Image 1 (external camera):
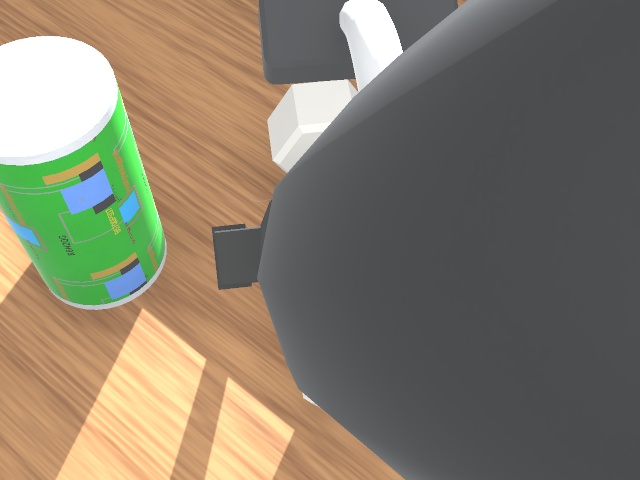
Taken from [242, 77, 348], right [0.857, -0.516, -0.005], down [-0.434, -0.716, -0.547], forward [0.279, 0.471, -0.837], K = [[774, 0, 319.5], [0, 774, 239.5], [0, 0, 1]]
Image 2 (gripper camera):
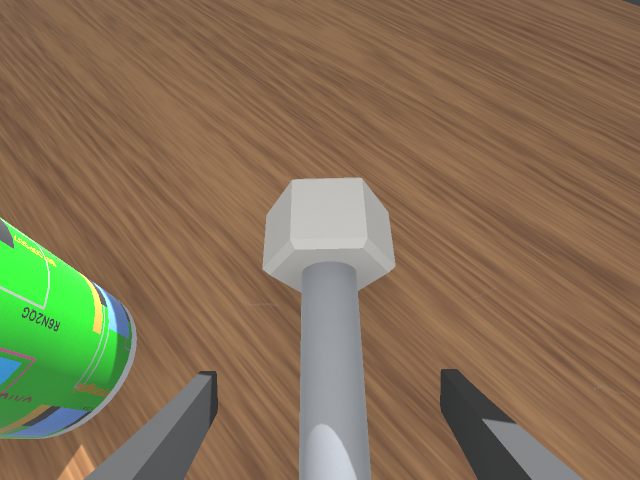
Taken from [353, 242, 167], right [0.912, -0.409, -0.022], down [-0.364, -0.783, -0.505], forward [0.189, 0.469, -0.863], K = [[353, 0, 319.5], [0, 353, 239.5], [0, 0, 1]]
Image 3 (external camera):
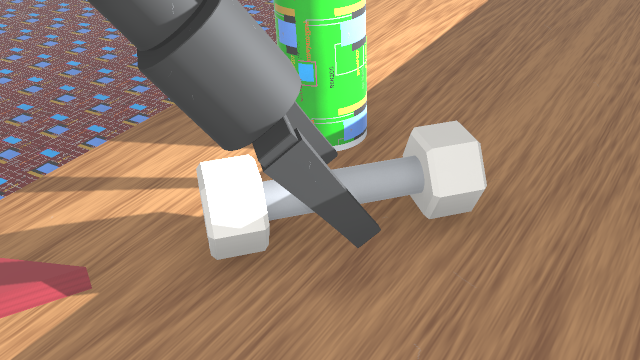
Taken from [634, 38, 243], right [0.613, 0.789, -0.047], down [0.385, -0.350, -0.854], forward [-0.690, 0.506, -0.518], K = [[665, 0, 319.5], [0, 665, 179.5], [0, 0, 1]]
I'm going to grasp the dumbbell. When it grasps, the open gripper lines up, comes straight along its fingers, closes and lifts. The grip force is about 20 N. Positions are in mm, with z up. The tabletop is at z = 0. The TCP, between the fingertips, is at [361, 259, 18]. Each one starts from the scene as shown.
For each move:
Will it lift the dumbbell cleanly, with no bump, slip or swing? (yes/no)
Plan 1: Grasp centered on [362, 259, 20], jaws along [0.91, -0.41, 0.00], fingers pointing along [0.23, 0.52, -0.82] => yes
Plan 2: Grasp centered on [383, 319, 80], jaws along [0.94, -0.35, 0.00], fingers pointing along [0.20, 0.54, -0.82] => no
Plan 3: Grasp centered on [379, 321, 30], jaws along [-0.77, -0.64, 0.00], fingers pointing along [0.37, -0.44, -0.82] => no
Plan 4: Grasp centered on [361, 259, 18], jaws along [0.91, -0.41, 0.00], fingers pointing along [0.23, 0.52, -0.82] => yes
